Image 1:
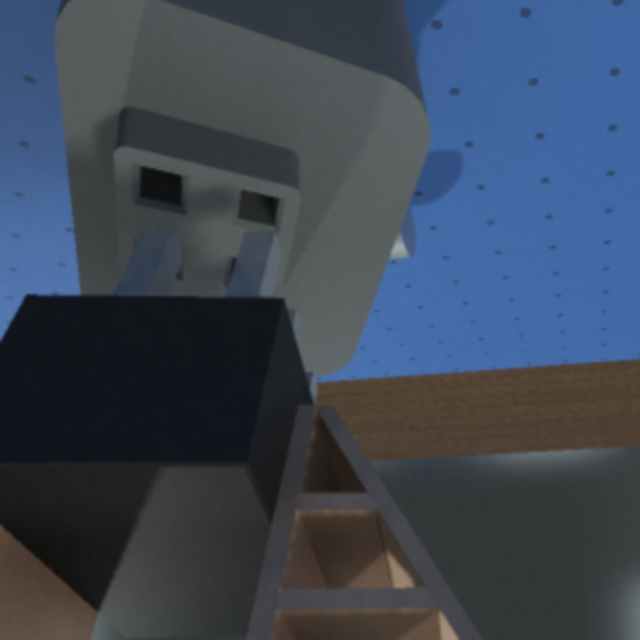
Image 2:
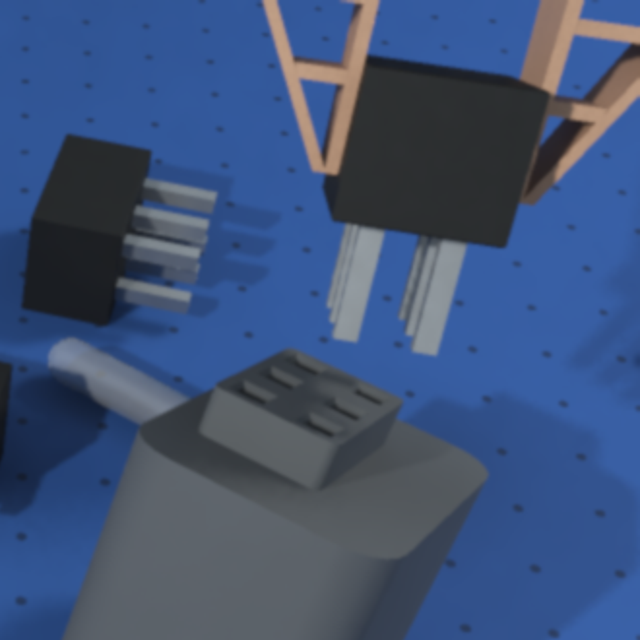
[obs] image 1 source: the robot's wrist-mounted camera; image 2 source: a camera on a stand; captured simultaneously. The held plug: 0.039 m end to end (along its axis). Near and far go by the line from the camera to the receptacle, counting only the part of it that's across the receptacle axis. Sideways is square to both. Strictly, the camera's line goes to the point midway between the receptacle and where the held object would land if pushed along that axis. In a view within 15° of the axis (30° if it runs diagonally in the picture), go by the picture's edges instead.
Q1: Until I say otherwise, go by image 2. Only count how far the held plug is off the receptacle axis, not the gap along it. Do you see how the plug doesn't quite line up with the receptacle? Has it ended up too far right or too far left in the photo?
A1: It's ended up too far right.
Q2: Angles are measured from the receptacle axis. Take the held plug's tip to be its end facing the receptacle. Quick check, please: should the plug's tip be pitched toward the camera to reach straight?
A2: No
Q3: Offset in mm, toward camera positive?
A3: -2.9 mm
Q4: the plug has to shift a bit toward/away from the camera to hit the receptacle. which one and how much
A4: toward, 2.9 mm
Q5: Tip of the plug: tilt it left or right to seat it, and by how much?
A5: Left by 10°
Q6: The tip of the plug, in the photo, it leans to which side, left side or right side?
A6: right
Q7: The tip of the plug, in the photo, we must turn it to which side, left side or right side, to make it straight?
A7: left
